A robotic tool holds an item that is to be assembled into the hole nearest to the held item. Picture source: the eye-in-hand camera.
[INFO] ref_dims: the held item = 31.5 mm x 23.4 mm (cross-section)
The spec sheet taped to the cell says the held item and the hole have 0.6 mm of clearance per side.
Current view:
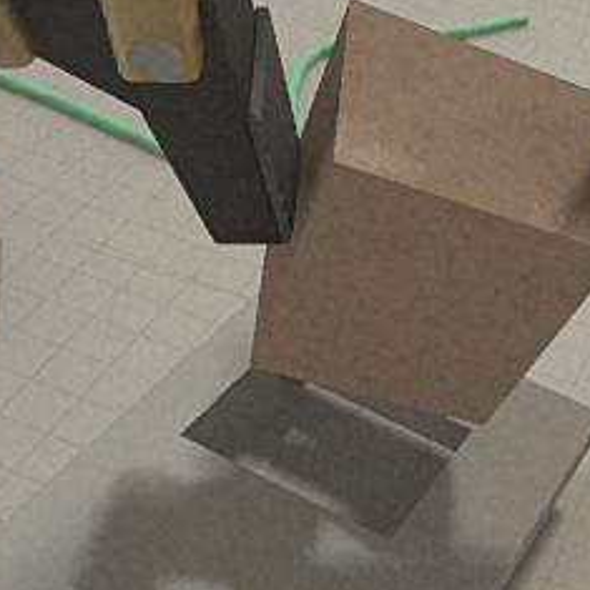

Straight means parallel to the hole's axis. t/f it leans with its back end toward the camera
true
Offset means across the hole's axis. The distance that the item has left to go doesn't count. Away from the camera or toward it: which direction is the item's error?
Away from the camera.
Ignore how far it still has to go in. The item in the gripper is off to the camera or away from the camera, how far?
Away from the camera, 6 mm.
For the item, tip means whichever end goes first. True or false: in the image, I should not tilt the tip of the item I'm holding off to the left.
True
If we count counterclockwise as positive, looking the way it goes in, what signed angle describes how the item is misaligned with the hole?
28.8°
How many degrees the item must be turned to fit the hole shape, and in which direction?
28.8° clockwise
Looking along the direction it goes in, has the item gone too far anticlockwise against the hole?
Yes
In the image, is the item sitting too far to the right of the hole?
Yes
